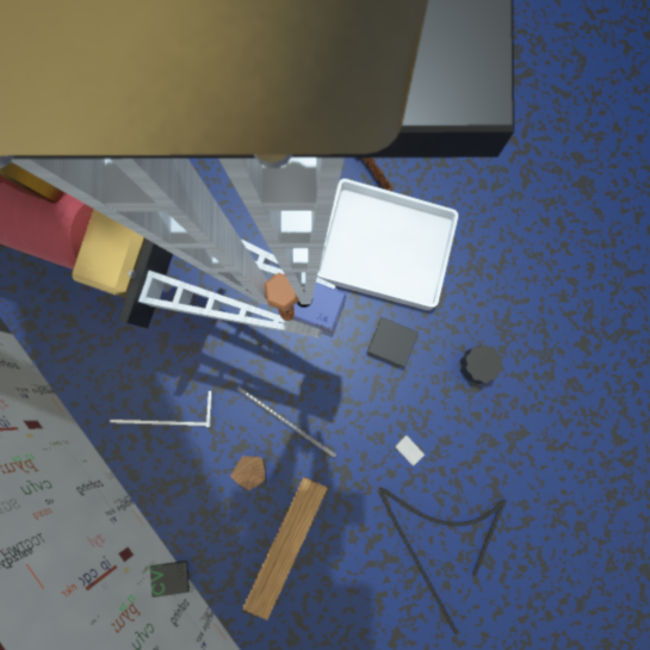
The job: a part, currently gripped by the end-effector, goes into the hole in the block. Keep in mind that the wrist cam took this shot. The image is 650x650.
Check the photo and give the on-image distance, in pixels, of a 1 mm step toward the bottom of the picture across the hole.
1.9

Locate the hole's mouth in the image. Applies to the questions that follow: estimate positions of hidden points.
(303, 298)

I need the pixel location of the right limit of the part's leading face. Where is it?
(294, 313)

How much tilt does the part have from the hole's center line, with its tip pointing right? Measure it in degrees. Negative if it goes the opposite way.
-4.7

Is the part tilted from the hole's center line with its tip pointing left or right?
Left

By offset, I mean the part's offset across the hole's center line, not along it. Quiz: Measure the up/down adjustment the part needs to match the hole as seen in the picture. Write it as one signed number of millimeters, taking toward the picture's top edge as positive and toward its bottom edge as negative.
+8 mm

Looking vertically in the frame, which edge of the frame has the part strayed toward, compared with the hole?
The bottom edge

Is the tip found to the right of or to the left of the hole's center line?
Left

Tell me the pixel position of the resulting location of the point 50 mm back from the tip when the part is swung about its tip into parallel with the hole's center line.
(271, 295)

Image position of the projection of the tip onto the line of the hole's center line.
(303, 297)

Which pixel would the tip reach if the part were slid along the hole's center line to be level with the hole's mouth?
(288, 314)

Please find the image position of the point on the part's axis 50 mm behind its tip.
(281, 291)

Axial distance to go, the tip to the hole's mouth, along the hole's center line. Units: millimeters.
Hard to tell from nearly end-on: about 0 to 14 mm. A look from the side would settle it.

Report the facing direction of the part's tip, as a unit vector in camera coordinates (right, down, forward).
[-0.10, 0.00, 0.99]

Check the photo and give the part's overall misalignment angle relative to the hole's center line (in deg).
5.1°
